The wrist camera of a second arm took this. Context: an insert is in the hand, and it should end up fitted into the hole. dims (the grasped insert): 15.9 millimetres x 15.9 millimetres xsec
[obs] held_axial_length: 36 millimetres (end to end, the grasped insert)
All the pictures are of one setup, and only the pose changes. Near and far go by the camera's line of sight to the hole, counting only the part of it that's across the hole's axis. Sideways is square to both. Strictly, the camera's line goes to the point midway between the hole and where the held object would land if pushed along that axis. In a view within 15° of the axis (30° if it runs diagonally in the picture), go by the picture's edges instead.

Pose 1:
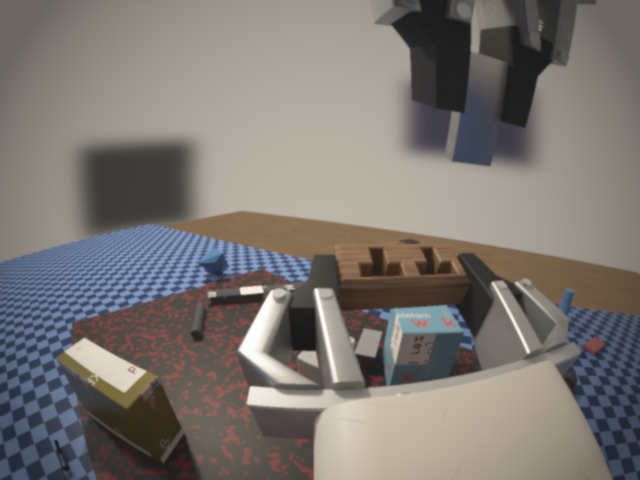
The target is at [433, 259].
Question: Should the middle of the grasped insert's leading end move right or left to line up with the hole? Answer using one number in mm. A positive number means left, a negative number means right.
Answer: 0

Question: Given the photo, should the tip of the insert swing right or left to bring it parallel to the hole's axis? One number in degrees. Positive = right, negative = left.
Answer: 0

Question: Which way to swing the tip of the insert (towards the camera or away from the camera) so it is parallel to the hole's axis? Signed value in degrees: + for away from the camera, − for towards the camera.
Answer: 0

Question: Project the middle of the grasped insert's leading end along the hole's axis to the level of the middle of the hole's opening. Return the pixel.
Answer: [433, 259]

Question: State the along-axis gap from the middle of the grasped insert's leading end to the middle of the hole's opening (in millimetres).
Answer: 47

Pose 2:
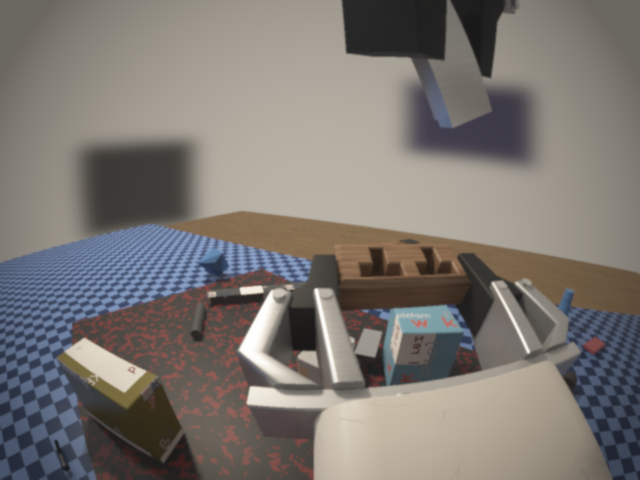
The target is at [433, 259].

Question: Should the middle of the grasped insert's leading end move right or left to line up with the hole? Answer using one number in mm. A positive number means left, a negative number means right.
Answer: -4

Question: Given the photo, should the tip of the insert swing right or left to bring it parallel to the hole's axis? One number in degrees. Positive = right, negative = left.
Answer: -25

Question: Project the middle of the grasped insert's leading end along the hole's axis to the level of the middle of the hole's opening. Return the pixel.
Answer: [417, 277]

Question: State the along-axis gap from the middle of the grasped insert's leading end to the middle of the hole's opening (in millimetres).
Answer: 61

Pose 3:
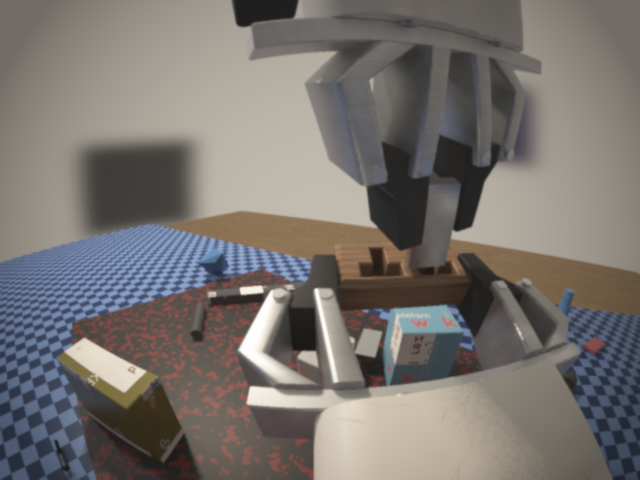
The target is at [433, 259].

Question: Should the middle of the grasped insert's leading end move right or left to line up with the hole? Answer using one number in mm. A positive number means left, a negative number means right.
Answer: -6

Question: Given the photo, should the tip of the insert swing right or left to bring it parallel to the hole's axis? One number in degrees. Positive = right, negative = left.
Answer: -5

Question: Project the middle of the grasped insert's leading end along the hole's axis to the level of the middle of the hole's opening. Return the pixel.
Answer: [419, 259]

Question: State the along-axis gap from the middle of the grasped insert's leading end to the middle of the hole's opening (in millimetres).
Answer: 3

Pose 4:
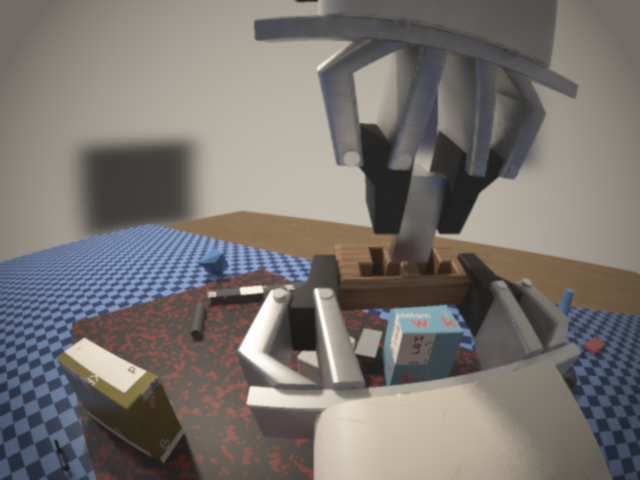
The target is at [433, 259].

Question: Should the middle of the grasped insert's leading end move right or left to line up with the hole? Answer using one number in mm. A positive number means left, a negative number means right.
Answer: -13

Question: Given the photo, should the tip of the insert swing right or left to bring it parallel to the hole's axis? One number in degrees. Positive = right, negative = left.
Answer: -1

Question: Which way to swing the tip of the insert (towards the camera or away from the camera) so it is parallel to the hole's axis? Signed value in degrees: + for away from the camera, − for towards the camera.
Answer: 3

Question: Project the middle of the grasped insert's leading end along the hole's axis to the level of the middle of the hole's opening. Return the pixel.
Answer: [404, 255]

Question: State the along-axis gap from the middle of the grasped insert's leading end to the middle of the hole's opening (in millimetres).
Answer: 3

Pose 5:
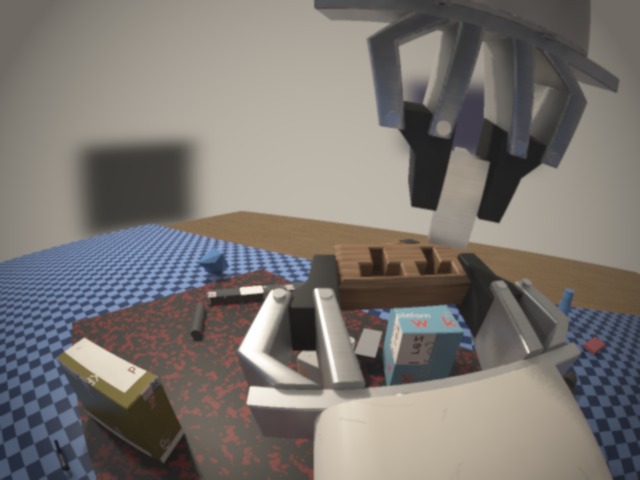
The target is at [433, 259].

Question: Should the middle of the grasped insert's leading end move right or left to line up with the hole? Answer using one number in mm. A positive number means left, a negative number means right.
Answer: 2

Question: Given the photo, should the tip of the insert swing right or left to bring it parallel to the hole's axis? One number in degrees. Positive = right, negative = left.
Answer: -2

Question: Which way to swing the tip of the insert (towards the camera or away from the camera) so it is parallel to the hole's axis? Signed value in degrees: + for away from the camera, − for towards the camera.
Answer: 2

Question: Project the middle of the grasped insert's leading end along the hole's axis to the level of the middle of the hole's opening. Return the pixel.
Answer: [438, 259]

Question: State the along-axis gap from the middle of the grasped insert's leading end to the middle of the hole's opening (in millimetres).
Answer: 12

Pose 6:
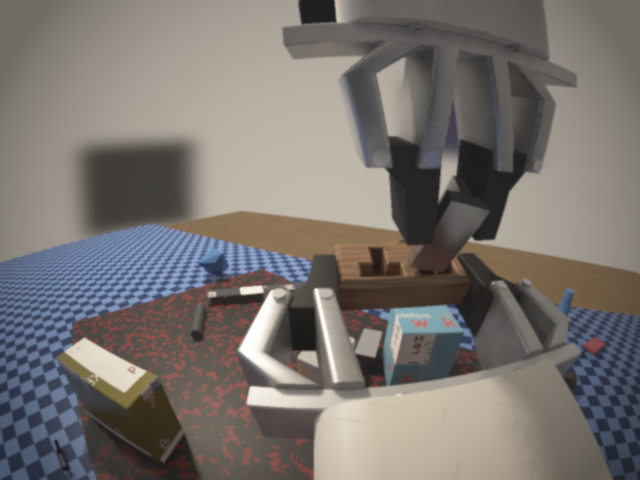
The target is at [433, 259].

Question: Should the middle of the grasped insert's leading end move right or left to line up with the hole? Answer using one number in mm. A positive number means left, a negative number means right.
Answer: -5

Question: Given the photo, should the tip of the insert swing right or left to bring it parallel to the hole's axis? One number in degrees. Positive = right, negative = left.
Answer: 14

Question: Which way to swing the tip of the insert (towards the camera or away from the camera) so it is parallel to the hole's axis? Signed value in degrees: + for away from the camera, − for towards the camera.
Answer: -8

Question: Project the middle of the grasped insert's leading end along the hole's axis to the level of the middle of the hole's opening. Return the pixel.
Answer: [421, 260]

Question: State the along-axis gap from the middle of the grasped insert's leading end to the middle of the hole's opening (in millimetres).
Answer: 3

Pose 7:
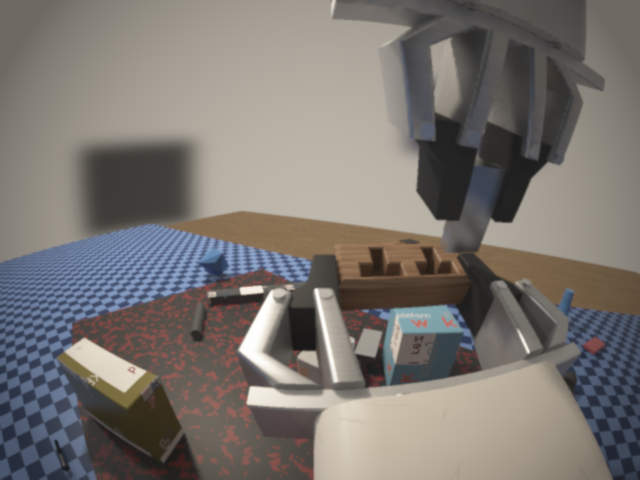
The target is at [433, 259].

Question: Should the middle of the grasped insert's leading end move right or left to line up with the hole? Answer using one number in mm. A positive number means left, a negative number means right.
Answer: 6

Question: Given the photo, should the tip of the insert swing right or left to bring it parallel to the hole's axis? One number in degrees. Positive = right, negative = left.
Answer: 0

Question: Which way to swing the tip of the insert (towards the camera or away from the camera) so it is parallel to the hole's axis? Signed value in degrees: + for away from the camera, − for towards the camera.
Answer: 0

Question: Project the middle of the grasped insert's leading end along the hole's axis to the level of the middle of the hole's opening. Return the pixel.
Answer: [446, 261]

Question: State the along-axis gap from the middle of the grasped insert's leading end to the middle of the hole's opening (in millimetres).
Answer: 11

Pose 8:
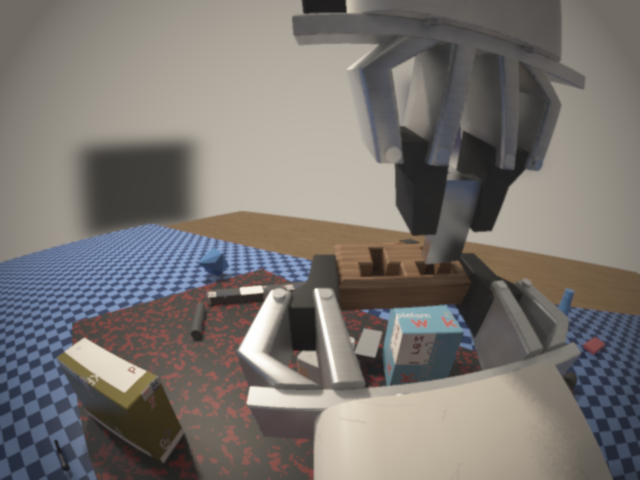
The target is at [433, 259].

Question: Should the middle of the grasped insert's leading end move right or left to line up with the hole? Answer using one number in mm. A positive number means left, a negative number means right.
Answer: 0

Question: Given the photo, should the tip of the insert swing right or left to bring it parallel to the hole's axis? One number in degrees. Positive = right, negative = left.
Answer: -2

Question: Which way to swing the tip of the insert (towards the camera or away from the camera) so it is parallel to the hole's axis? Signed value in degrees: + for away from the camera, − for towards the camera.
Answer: -2

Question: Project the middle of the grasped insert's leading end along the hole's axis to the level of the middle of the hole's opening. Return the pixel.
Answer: [433, 259]

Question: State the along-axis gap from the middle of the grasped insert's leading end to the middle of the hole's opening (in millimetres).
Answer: 5
